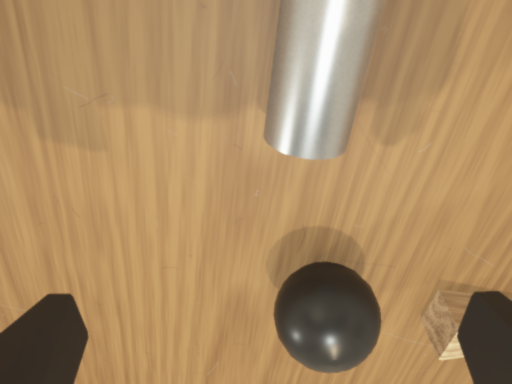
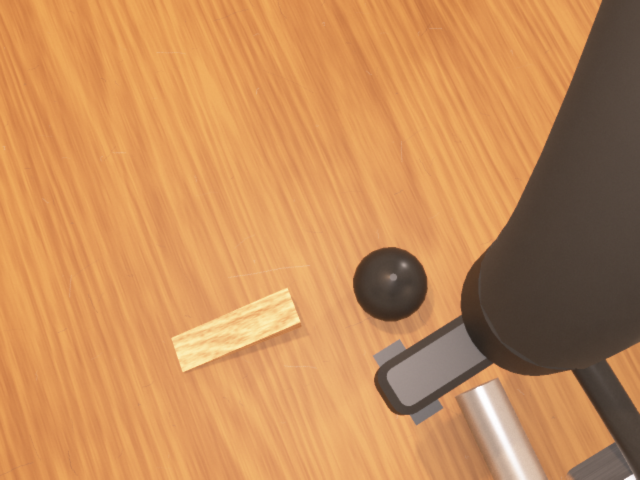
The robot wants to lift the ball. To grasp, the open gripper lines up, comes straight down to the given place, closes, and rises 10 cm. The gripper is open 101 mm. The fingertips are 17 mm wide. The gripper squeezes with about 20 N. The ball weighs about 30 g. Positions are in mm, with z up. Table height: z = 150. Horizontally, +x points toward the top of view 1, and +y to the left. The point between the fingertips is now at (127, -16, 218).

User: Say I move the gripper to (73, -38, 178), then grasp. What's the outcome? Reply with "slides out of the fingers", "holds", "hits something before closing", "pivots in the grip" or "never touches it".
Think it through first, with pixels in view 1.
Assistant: Open fingertips: (200, 326) and (437, 325)
Their height above the table: 28 mm
Way in: clear.
The fingers overlap it by 18 mm from their tips.
Width at the pads: 43 mm
Once gripped, the pads press on it about 10° from head-on.
Weight: about 30 g
Center of mass: (326, 315), 0 mm horizontally from the middle of where it's gripped
The pads can hold that.
Answer: holds

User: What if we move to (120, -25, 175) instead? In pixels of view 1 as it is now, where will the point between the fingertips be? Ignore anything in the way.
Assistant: (292, 234)

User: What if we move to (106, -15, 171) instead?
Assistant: (266, 254)
